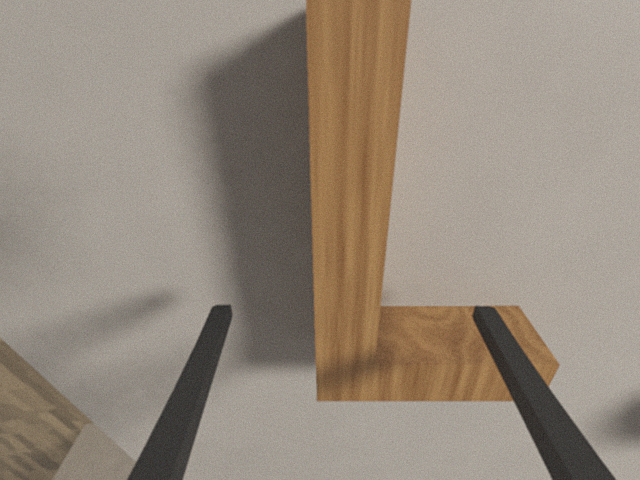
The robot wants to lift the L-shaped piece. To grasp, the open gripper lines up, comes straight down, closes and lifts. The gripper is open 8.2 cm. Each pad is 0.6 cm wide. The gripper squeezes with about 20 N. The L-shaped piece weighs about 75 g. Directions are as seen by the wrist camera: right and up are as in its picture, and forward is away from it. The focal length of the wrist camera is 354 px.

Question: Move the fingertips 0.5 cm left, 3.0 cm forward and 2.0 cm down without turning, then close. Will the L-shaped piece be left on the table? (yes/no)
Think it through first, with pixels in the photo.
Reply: Open fingertips: [237, 341] and [431, 342]
Their height above the table: 0.9 cm
Way in: a finger hits the L-shaped piece at [459, 382].
Answer: yes
